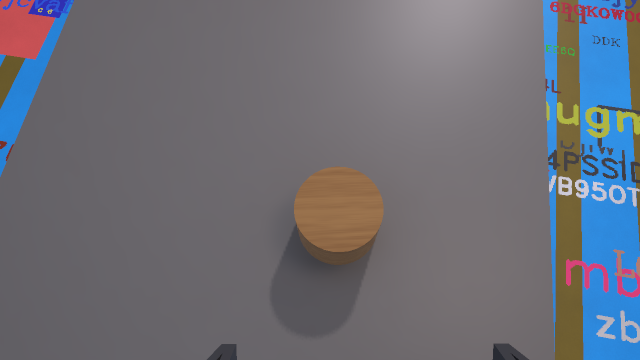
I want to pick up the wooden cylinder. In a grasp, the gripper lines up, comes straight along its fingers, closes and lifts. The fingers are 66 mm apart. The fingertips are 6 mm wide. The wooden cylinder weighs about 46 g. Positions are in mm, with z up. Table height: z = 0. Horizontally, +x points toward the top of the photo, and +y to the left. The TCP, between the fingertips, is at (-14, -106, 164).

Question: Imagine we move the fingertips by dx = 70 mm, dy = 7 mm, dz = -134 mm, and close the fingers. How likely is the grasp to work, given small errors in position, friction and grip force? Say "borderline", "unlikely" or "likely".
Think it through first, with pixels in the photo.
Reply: Open fingertips: (275, 229) and (389, 228)
Their height above the table: 31 mm
Way in: clear.
The fingers overlap it by 8 mm from their tips.
Width at the pads: 48 mm
Once gripped, the pads press on it about 25° from head-on.
Weight: about 46 g
Center of mass: (338, 217)
The pads can hold that.
Answer: likely

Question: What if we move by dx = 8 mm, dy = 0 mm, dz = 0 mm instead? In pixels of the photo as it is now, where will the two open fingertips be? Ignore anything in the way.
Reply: (238, 322) and (488, 321)

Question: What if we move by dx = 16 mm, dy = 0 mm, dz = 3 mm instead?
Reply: (238, 291) and (488, 290)
